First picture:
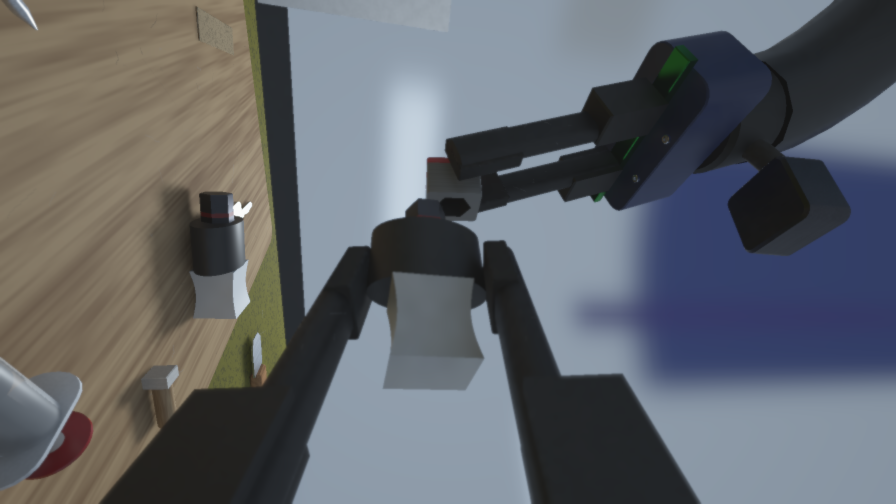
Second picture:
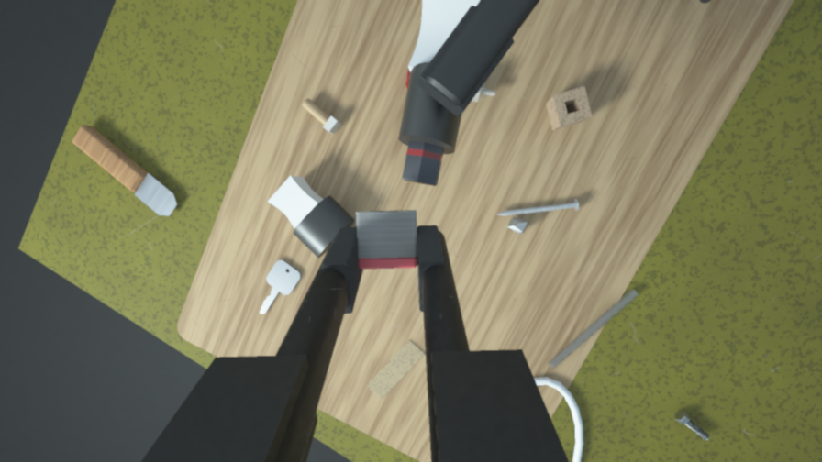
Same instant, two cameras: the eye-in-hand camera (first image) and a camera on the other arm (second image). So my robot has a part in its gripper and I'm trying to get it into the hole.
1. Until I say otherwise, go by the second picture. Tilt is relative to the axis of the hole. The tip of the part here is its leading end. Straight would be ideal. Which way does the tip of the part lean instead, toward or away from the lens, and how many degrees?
Away from the lens, 2°
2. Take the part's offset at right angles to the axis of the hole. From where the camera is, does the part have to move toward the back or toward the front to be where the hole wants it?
front
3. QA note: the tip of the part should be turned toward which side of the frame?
Right
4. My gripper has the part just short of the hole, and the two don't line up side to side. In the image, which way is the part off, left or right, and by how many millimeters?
Right, 15.2 mm
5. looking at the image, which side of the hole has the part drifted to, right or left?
right
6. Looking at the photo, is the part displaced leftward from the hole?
No
